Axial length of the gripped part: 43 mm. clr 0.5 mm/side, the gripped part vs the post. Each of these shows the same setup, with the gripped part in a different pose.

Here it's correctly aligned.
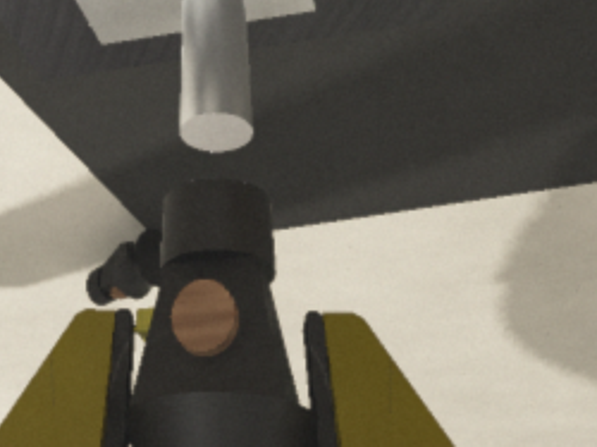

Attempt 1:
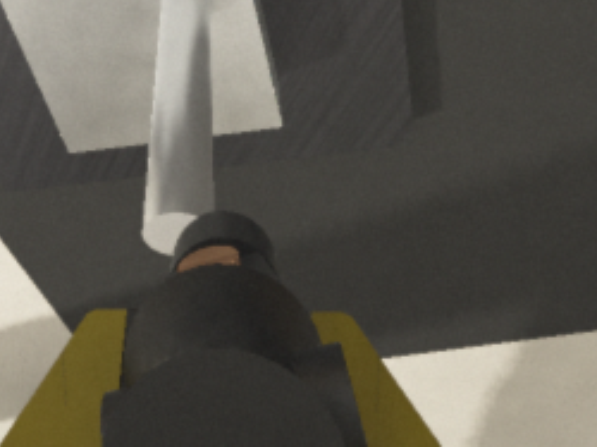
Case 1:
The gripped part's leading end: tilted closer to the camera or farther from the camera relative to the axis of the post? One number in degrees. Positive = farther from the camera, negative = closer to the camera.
35

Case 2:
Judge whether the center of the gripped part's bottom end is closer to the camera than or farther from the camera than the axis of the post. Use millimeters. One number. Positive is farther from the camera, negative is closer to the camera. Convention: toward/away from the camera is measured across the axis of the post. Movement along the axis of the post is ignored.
-3
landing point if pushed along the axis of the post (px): [223, 223]
